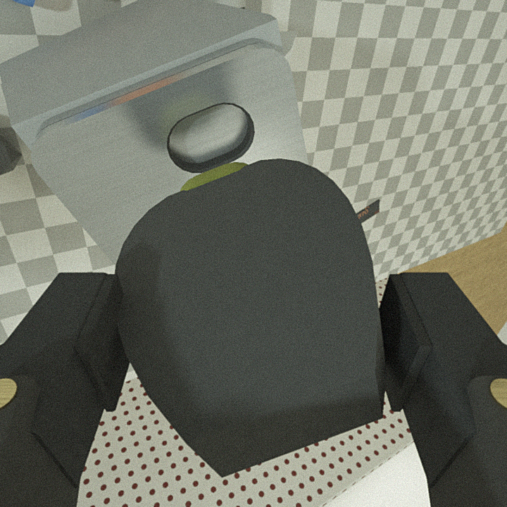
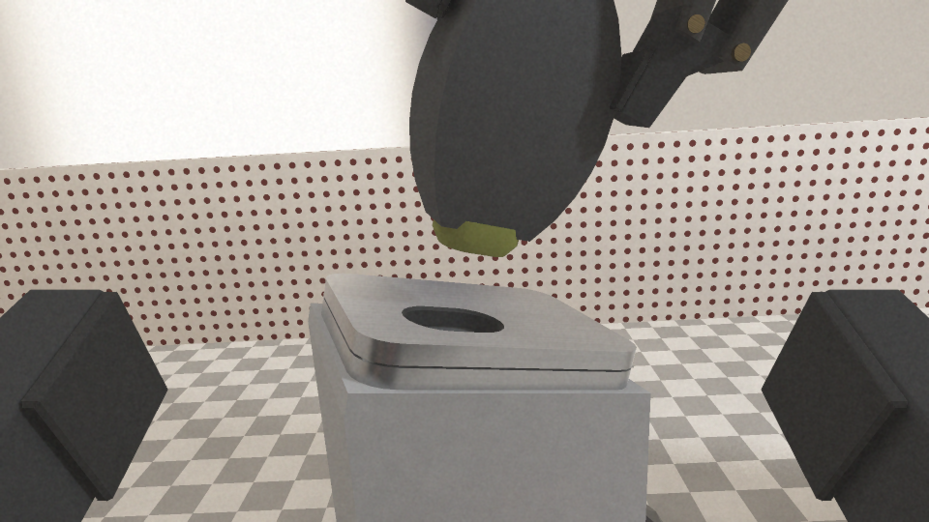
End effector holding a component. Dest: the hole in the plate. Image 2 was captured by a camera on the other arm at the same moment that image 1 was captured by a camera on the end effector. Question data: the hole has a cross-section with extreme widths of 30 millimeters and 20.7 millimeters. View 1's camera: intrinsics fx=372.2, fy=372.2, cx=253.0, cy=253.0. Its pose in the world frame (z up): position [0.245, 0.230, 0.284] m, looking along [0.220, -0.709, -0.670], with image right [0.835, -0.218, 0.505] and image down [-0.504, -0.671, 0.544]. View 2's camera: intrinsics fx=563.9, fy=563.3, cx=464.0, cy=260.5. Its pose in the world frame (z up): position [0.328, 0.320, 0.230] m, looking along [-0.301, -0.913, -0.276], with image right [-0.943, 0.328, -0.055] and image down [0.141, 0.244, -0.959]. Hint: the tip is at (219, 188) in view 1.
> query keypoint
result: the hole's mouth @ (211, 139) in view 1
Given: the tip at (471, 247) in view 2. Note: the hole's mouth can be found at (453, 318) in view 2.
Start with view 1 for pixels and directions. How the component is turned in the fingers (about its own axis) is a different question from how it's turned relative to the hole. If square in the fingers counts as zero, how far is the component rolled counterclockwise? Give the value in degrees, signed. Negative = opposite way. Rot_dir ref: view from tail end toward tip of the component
17

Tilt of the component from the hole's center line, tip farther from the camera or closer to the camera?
Farther

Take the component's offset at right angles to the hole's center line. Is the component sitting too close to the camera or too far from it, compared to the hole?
Too far

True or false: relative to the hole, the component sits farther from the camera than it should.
True
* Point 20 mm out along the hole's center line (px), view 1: (224, 168)
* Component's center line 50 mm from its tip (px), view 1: (251, 294)
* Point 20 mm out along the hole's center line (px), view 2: (465, 254)
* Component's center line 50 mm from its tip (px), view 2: (518, 82)
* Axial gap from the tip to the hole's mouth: 2.16 cm
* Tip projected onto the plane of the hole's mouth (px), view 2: (459, 313)
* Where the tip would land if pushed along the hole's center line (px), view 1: (206, 156)
